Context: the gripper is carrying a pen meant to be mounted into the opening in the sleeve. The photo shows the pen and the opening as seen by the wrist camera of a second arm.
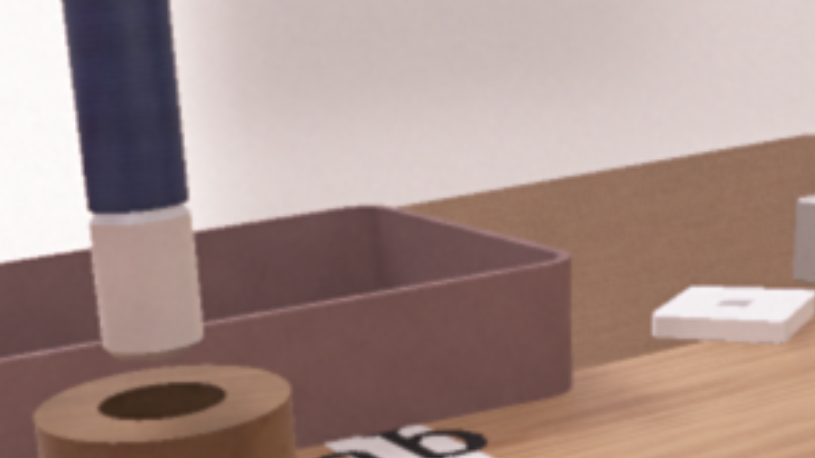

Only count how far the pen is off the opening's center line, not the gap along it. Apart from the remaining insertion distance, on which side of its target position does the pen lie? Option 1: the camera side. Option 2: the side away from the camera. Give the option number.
2
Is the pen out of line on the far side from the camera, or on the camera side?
On the far side from the camera, 3.1 mm.
